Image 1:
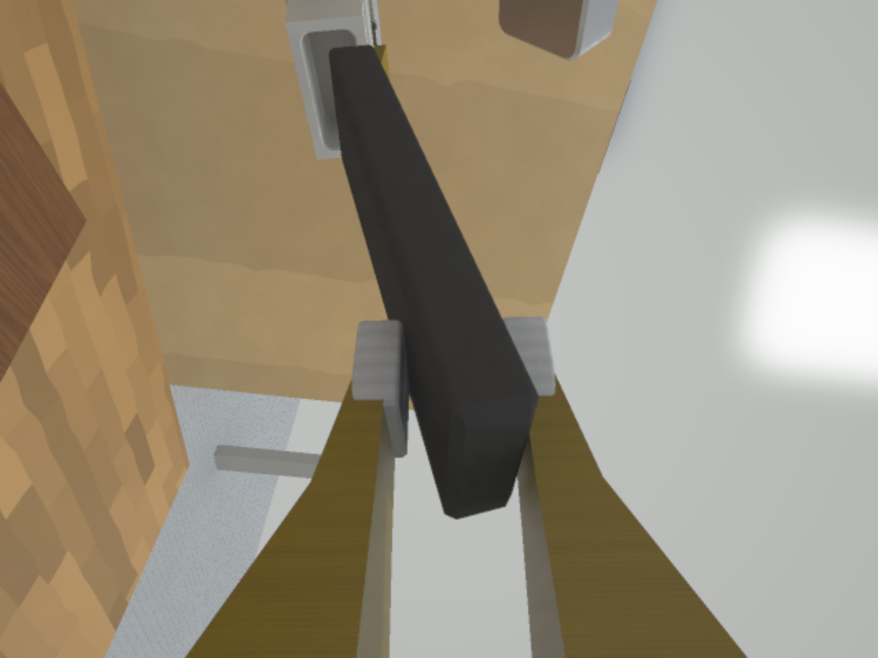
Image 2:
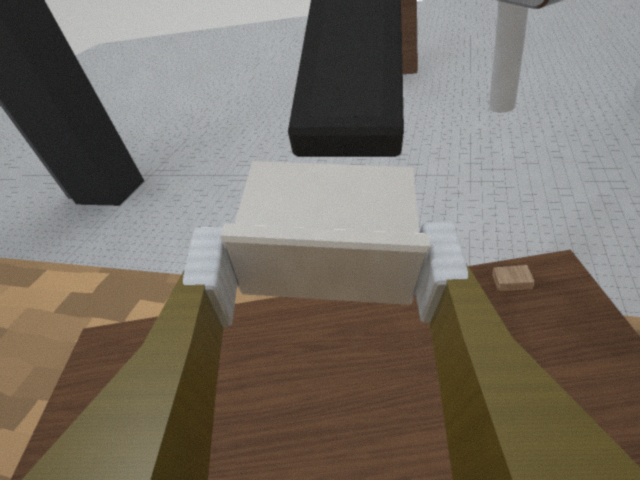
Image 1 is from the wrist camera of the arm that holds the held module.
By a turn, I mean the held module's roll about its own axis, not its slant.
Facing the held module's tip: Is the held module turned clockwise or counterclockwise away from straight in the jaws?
counterclockwise
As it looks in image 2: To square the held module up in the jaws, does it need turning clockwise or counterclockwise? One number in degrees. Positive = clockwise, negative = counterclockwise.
3
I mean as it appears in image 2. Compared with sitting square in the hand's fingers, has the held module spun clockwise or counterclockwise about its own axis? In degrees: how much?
3° counterclockwise
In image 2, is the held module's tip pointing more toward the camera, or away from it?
toward
